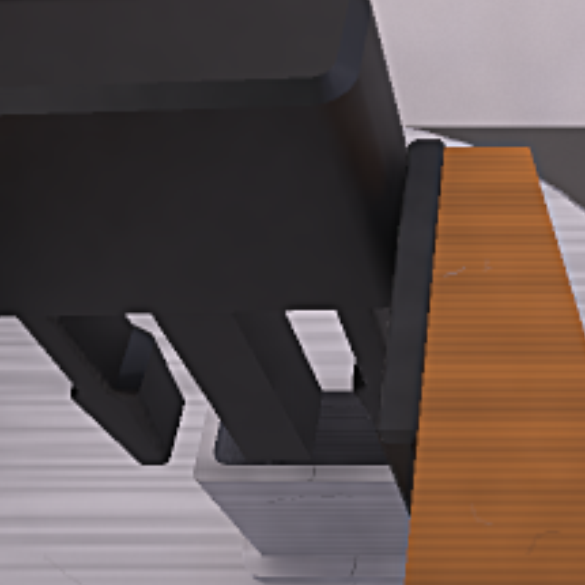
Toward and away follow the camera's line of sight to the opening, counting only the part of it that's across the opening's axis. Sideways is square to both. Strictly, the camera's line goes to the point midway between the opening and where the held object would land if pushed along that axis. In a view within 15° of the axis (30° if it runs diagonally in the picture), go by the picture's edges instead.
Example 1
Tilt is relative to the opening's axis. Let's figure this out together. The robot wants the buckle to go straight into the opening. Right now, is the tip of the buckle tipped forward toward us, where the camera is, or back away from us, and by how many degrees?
Forward toward us, 5 degrees.
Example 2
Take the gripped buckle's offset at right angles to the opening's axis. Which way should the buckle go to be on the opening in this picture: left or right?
right
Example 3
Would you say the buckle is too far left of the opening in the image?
Yes
